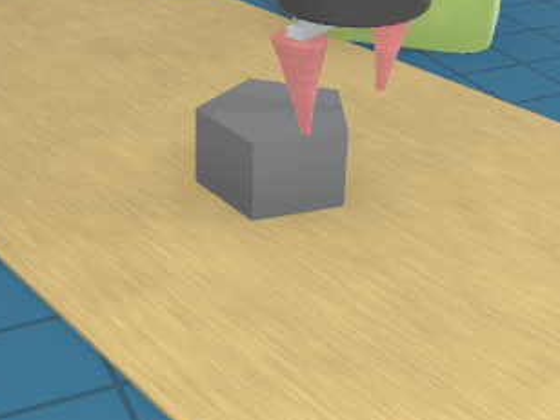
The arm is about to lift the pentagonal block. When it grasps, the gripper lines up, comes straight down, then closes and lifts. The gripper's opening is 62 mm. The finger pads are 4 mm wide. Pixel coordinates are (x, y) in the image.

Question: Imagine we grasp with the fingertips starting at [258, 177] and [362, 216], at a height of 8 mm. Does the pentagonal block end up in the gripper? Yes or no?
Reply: No
